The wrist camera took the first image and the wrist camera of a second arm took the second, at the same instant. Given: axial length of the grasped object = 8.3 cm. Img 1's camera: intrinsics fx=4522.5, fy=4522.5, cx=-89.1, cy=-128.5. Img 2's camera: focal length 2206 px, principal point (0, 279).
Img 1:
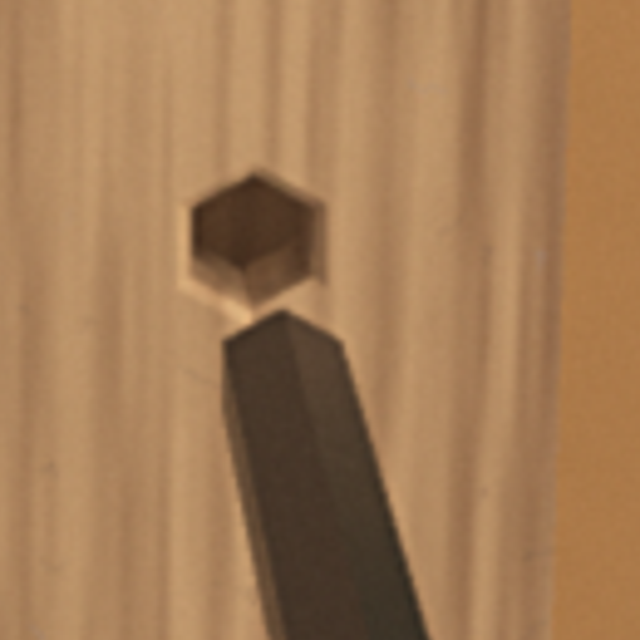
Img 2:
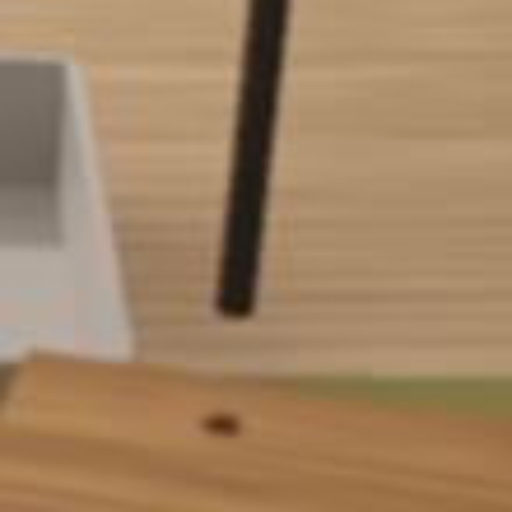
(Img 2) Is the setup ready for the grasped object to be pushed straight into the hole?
Yes. It's lined up and straight, so slide it straight in.
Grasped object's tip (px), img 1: (280, 370)
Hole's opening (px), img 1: (252, 245)
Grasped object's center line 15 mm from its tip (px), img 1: (317, 520)
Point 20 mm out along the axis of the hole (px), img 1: (293, 417)
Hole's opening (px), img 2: (223, 423)
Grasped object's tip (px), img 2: (234, 312)
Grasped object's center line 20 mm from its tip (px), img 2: (251, 160)
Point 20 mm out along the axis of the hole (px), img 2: (239, 279)
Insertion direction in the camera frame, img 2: [-0.05, 0.89, 0.44]
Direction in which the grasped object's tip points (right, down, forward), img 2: [-0.05, 0.89, 0.44]
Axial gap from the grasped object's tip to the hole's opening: 1.56 cm
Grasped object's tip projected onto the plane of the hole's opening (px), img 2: (221, 424)
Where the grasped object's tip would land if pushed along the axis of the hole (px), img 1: (249, 240)
